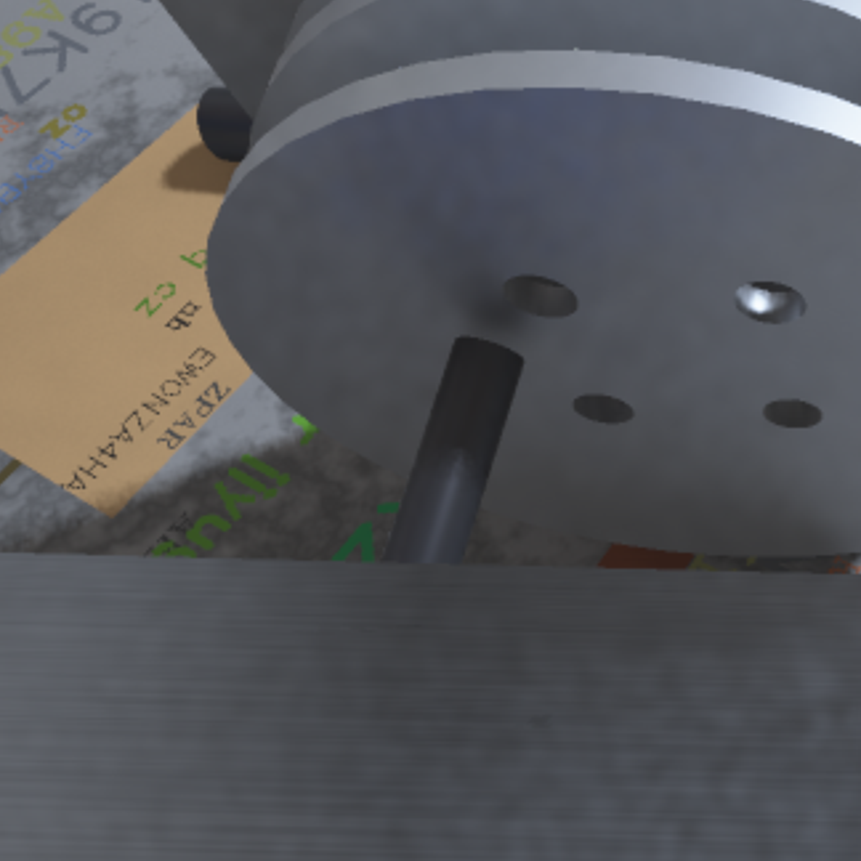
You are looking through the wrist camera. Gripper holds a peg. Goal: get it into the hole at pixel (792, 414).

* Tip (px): x=490, y=351
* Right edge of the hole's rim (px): x=822, y=419
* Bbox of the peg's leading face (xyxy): [454, 336, 524, 365]
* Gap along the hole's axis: 3.0 mm
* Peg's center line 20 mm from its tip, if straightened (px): x=451, y=516
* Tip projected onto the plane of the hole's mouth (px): x=495, y=328
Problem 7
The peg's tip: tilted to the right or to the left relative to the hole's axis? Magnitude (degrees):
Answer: Right, 6.1°
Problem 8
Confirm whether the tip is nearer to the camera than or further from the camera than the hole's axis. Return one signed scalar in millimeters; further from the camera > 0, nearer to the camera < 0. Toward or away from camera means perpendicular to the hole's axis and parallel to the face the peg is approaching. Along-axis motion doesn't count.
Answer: -8.2
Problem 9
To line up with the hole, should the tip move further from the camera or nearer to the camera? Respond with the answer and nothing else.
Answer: Further
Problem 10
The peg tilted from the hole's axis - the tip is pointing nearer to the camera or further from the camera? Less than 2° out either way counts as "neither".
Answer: Nearer
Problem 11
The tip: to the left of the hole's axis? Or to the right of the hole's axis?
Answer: Left
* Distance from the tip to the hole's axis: 36.7 mm
